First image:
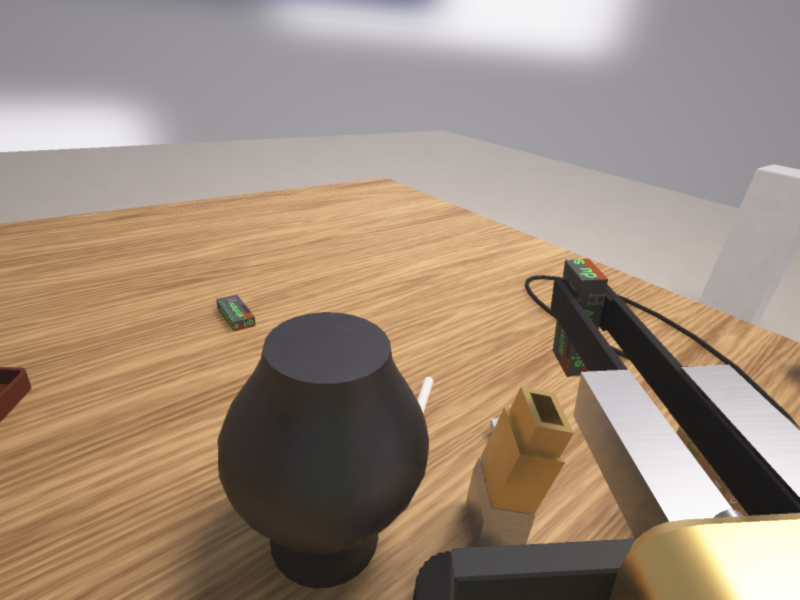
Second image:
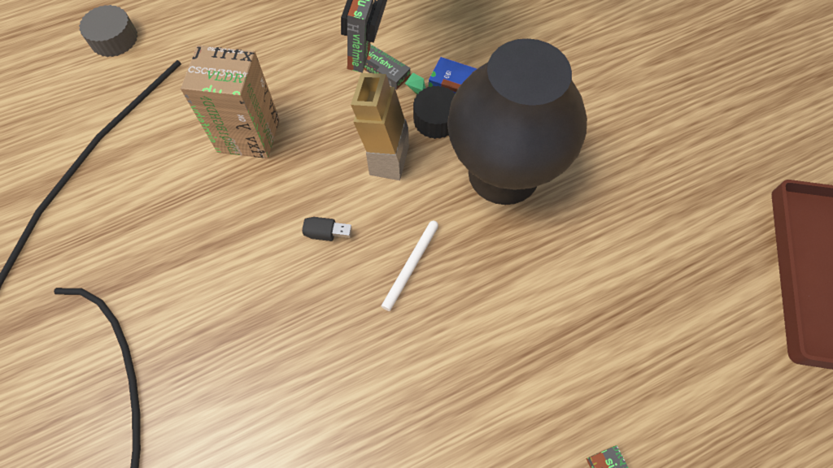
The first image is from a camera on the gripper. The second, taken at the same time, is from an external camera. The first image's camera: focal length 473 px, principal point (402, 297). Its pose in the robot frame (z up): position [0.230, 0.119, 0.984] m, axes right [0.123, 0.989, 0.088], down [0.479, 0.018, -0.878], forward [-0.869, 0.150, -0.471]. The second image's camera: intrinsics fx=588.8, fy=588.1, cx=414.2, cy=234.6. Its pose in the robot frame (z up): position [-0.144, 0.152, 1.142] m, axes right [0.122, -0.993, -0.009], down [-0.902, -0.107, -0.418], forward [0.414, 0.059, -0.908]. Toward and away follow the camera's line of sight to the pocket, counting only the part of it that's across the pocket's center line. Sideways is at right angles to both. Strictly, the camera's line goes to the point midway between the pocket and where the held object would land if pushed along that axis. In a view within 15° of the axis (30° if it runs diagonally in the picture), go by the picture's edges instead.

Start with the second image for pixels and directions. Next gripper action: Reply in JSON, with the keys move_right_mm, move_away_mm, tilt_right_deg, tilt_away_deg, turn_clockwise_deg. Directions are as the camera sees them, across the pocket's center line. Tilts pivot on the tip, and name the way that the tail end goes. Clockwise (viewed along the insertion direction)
{"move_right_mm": -0.9, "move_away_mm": -0.4, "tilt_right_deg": -15, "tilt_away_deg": 9, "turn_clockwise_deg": 0}
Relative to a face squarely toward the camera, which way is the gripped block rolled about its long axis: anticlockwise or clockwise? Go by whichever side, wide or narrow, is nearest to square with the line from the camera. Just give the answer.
Clockwise
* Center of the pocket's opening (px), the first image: (546, 408)
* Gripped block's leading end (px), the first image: (570, 362)
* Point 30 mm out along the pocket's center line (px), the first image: (575, 352)
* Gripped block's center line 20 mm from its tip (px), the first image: (577, 320)
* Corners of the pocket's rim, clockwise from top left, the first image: (529, 392), (550, 396), (564, 426), (541, 421)
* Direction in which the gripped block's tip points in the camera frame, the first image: [0.04, 0.88, 0.48]
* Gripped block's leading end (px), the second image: (358, 59)
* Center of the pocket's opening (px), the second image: (368, 89)
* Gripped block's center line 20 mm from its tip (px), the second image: (359, 34)
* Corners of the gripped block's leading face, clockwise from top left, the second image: (354, 45), (370, 49), (362, 73), (347, 69)
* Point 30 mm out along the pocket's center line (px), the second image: (355, 54)
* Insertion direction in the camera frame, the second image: [0.18, 0.44, 0.88]
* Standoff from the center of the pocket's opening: 25.4 mm
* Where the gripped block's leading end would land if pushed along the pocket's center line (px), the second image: (369, 88)
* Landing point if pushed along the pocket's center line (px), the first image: (545, 409)
